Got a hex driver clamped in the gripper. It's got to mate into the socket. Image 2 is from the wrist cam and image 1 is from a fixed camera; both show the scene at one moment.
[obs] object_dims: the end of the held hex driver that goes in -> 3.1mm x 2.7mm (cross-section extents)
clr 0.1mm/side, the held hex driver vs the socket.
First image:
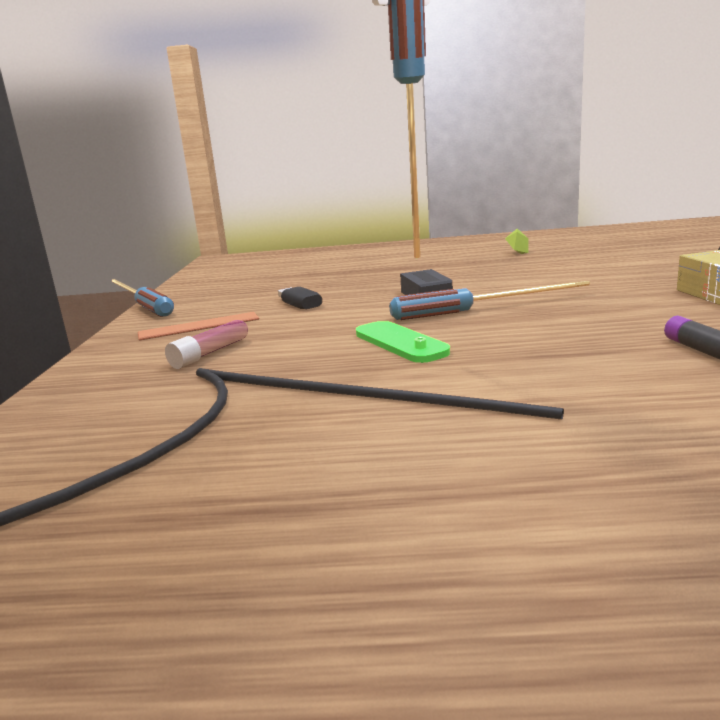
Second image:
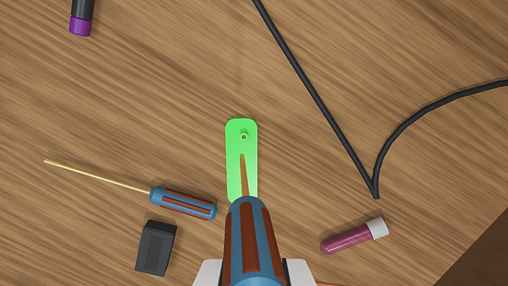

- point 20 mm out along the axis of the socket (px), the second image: (243, 145)
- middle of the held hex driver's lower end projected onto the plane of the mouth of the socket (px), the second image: (243, 135)
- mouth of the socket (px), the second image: (243, 136)
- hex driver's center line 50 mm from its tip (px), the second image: (244, 183)
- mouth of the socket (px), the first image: (420, 338)
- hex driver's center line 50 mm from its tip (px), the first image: (412, 152)
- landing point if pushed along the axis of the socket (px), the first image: (421, 339)
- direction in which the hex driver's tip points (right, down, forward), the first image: [0.08, 0.89, 0.45]
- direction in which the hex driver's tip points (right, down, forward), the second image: [-0.06, -0.21, 0.98]
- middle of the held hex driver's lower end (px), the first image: (417, 257)
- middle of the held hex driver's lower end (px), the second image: (241, 155)
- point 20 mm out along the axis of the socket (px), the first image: (418, 301)
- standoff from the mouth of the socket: 42.5 mm
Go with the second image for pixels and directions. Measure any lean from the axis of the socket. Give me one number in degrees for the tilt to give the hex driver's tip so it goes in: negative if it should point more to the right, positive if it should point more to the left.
-3°
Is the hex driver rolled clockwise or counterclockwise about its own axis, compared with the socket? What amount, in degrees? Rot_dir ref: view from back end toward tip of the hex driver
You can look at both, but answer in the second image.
Can't tell exactly from this view: somewhere between 15° clockwise and 41° counterclockwise. I'd look again from closer, or from another side.
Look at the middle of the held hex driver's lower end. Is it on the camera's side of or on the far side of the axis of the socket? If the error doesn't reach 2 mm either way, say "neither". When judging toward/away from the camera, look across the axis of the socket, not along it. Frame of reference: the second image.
neither
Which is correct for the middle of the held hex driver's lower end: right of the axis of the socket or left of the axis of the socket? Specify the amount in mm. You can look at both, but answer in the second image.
left, 0.1 mm
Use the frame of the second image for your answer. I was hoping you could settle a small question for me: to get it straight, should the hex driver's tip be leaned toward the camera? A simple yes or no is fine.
Yes
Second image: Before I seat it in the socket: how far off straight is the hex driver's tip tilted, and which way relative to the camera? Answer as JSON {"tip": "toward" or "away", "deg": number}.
{"tip": "away", "deg": 6}
